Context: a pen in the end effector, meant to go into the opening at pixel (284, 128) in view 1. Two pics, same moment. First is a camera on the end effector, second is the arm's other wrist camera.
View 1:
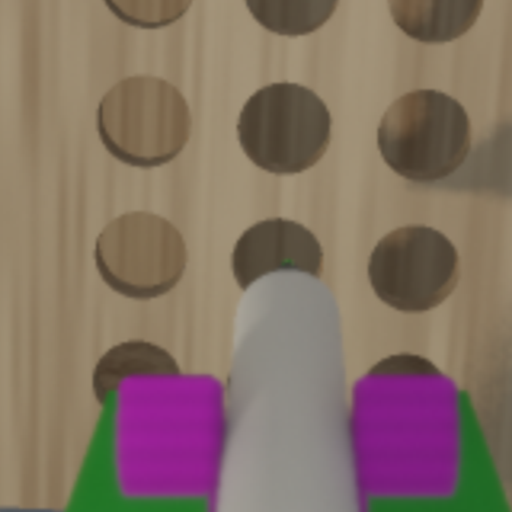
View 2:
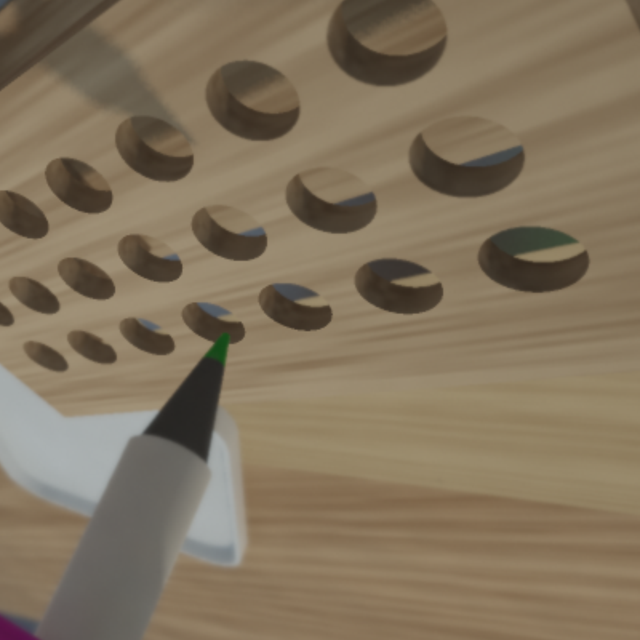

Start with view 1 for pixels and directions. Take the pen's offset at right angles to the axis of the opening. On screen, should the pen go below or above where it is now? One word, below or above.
above
